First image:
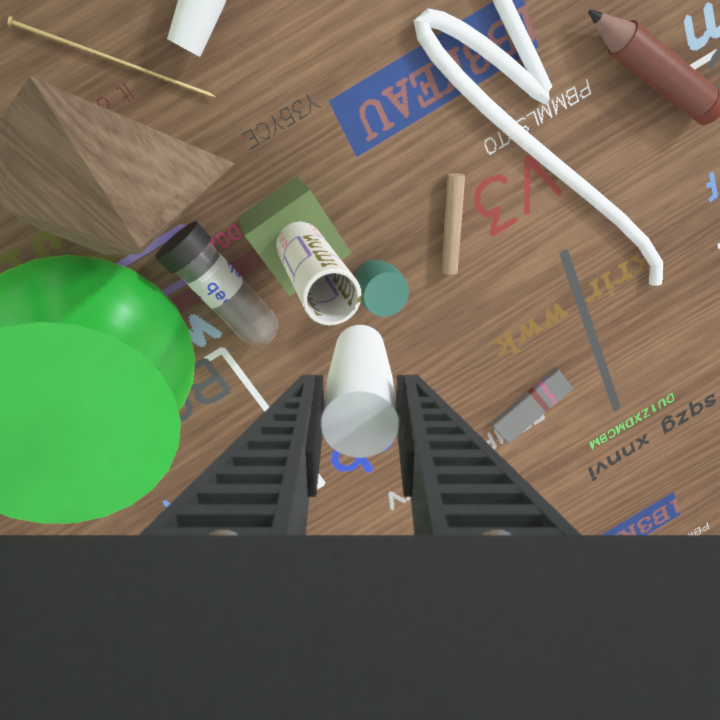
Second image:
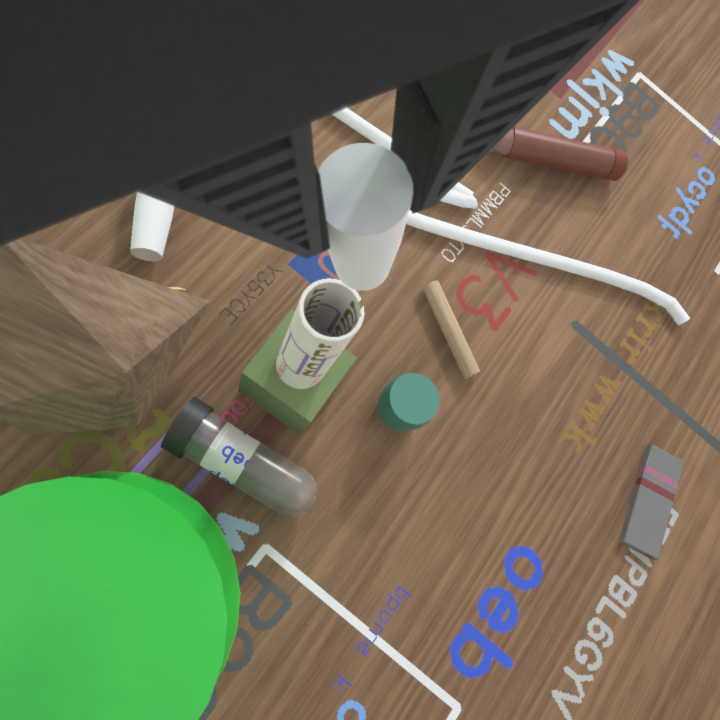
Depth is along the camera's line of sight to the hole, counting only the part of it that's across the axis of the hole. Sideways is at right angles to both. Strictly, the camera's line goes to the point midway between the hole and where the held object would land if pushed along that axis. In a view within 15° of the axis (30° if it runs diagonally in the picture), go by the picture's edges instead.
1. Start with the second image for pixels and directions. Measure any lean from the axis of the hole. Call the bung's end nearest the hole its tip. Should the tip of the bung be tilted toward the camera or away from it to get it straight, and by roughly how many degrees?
Toward the camera, 11°

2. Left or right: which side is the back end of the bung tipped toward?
Left

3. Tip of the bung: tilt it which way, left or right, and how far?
9° to the left

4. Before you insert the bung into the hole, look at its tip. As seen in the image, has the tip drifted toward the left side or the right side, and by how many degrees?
The right side, 9 degrees

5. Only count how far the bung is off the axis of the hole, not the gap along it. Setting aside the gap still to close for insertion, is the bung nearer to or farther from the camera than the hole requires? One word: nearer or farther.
nearer

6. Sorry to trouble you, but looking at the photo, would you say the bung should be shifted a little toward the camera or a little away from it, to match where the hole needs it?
away

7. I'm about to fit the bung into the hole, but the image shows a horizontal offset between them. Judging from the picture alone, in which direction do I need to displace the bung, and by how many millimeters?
Left, 1.0 mm.

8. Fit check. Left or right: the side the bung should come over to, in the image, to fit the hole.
Left
